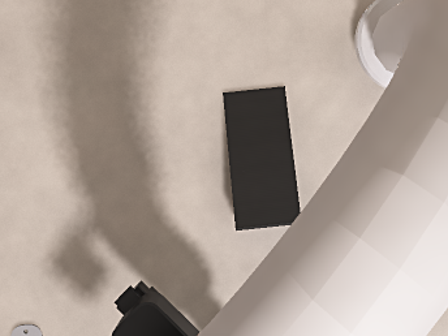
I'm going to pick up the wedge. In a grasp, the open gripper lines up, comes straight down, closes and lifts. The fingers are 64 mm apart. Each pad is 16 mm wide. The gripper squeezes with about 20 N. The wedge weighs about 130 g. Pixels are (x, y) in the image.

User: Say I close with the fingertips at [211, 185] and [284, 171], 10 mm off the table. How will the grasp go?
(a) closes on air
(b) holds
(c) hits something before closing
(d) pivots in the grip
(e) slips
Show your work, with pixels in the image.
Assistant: Way in: a finger hits the wedge at [288, 182].
Answer: c
